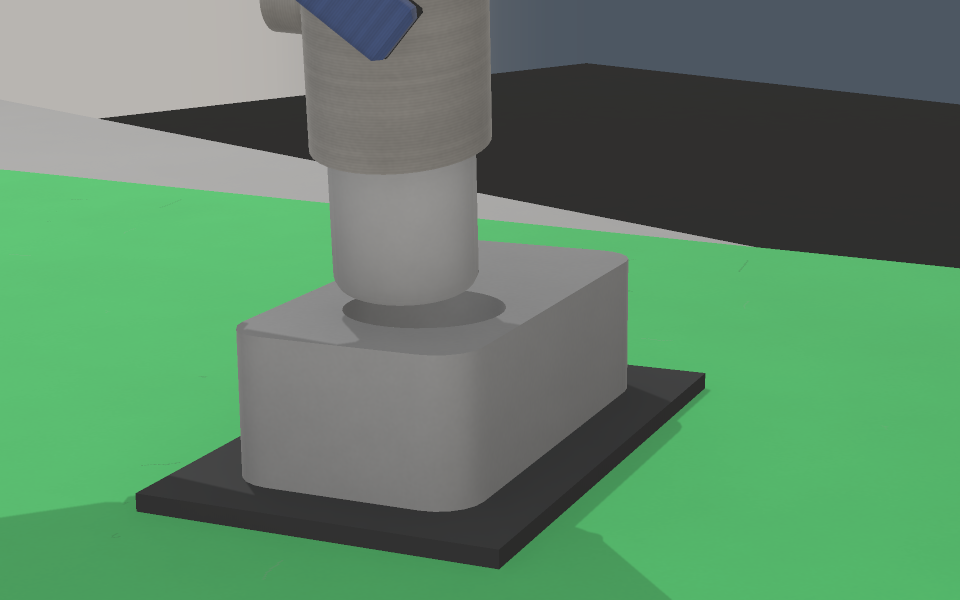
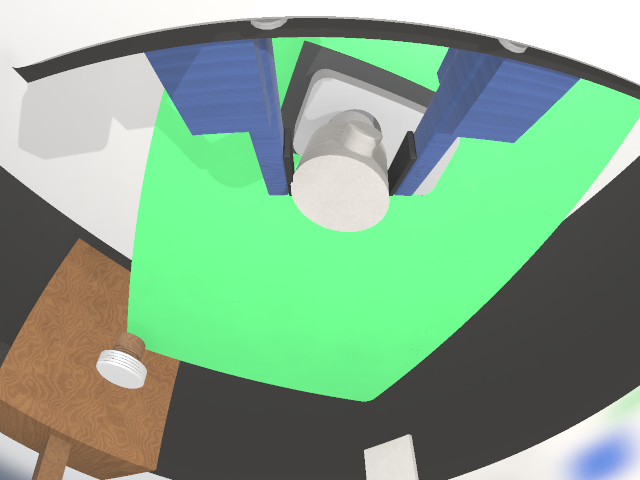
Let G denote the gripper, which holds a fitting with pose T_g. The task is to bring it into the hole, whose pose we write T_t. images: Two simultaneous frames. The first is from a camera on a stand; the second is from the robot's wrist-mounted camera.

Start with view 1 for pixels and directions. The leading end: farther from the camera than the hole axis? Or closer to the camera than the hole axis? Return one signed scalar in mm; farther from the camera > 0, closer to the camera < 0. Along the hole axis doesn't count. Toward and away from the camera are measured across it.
-2.0
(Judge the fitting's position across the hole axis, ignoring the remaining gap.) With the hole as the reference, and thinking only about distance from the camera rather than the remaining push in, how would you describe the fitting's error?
Closer to the camera than the target
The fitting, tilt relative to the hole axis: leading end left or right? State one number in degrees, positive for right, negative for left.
1
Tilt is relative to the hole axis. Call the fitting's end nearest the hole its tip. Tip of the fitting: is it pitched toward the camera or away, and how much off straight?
Away, 9°
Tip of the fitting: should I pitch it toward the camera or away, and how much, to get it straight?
Toward, 9°
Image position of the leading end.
(406, 278)
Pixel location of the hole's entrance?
(424, 307)
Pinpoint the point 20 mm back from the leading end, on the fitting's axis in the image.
(402, 164)
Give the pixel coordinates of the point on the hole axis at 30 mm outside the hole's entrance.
(421, 130)
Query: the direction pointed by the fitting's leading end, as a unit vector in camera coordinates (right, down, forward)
[0.02, 0.92, 0.39]
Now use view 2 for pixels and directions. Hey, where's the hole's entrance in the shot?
(354, 135)
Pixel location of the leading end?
(350, 134)
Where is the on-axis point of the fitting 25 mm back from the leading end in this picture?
(347, 155)
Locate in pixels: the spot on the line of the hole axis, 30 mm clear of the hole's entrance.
(362, 160)
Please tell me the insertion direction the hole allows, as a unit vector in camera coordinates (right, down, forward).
[-0.02, -0.63, 0.78]
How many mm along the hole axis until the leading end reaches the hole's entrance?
5.6 mm
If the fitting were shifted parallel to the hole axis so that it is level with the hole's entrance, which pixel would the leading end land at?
(349, 130)
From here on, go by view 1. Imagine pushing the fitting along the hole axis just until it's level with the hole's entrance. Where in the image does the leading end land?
(407, 310)
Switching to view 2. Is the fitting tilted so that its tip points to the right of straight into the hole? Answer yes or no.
yes
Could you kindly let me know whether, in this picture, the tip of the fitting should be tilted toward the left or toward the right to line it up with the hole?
The tip should be tilted toward the left.
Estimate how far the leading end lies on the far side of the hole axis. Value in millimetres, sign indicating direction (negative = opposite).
-3.2
